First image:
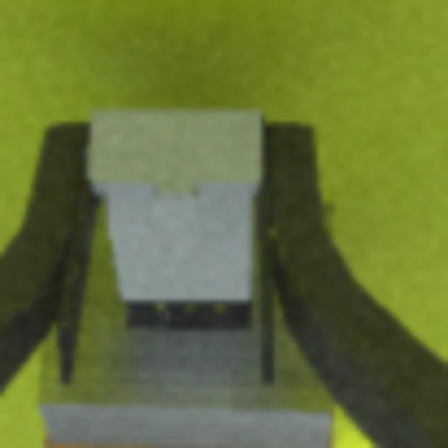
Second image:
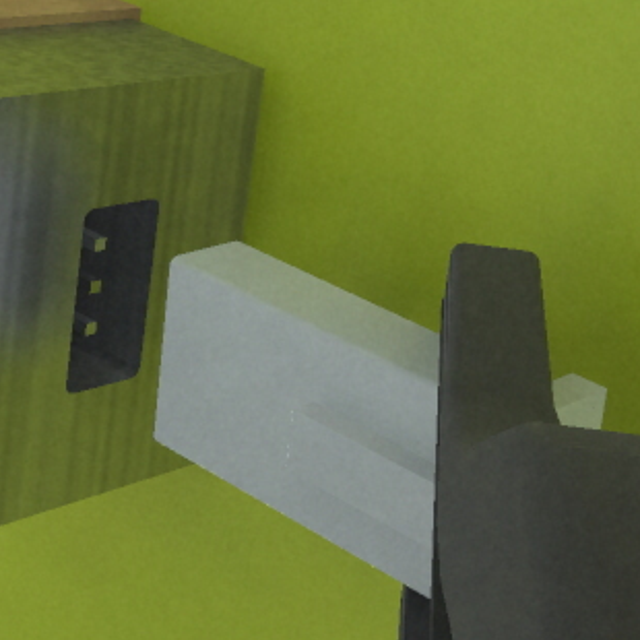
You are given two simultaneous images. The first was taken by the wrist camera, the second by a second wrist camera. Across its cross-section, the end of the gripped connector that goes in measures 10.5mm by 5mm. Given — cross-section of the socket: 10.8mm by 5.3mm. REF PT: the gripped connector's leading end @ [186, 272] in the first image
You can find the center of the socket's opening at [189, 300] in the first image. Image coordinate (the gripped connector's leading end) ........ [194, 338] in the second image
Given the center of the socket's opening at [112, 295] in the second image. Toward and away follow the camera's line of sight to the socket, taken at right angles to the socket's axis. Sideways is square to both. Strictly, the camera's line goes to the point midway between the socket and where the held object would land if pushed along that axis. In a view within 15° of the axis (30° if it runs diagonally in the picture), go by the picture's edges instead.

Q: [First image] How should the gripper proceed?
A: Turn the gripped connector 2° clockwise, as seen from its back end. Then guide it straight in.
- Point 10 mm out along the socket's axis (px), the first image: [185, 256]
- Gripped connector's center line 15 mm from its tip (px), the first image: [180, 199]
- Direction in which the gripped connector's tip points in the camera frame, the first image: [0.01, 0.46, 0.89]
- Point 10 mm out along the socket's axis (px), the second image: [236, 360]
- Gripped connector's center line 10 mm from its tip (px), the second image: [328, 408]
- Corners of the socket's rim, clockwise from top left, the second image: [85, 210], [160, 197], [139, 376], [64, 396]
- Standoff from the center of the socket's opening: 6.8 mm
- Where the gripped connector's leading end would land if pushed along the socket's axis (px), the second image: [111, 295]
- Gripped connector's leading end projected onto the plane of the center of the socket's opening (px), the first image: [189, 301]
